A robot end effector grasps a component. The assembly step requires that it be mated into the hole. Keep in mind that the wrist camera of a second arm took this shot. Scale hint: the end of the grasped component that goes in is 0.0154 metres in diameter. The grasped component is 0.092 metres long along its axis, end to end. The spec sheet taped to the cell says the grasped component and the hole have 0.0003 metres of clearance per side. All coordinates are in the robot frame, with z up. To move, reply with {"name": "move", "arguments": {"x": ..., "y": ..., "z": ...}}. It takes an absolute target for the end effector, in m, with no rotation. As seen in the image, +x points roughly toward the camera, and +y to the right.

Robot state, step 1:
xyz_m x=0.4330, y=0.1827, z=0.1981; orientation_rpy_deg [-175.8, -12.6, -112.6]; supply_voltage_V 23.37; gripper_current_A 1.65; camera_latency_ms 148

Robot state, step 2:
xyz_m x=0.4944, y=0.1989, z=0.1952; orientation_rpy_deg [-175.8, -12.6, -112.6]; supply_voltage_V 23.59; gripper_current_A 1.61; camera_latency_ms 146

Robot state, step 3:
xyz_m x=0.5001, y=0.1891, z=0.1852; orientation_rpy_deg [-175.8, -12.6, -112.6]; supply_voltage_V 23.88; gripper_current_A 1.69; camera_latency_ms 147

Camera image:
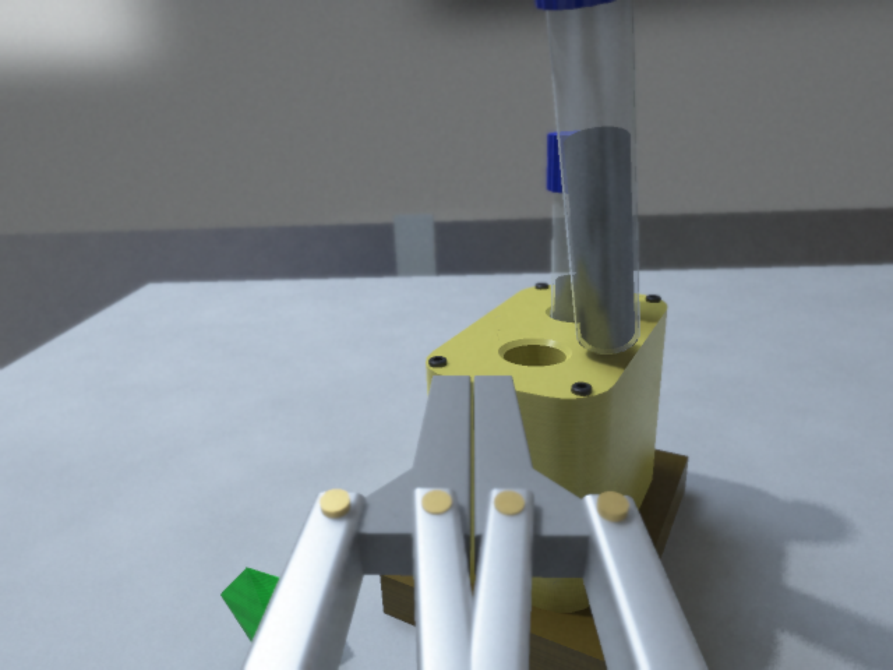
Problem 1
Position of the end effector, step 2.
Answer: x=0.4944, y=0.1989, z=0.1952
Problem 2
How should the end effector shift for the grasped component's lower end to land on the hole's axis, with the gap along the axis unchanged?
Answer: {"name": "move", "arguments": {"x": 0.4982, "y": 0.1712, "z": 0.1852}}
